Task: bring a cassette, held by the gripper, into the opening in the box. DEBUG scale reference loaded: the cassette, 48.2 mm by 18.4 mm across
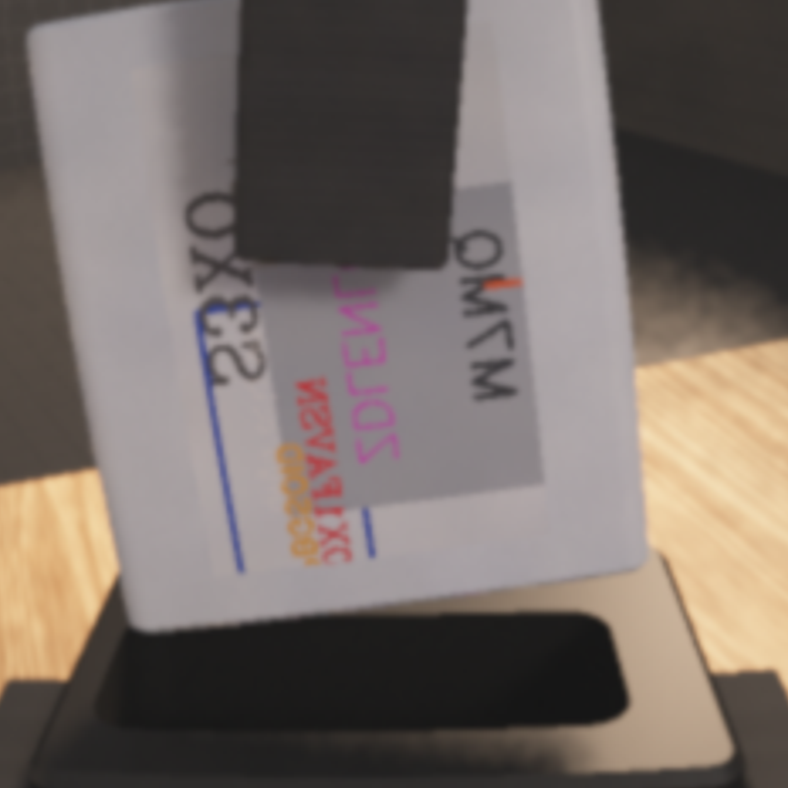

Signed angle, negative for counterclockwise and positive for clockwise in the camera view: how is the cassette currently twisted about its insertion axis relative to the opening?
-2°

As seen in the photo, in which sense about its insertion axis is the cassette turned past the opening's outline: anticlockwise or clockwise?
anticlockwise

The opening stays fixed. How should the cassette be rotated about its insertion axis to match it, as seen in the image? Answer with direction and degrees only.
clockwise 2 degrees

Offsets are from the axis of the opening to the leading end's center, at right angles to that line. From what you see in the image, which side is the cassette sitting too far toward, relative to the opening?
The right

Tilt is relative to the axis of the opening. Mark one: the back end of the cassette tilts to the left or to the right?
left

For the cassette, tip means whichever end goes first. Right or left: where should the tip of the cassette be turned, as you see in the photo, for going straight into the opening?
left

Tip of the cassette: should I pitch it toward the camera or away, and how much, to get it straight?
Away, 6°

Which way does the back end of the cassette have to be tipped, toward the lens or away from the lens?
Toward the lens
